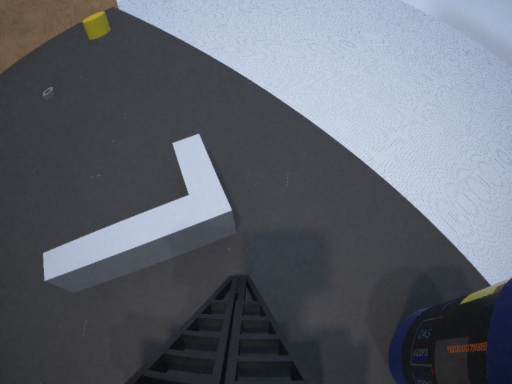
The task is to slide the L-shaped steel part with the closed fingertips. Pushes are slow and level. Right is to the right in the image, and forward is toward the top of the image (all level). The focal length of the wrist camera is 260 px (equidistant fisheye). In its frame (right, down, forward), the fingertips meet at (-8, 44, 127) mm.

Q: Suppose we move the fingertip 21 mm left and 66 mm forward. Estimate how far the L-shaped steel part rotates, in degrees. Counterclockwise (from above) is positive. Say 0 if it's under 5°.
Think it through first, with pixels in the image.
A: The push goes from (239, 279) to (209, 173).
In the image, it goes mostly up.
The center of mass is at (151, 226).
The push's line passes right of the center of mass.
Pushing up, right of the center of mass, turns it counterclockwise.
Answer: 29
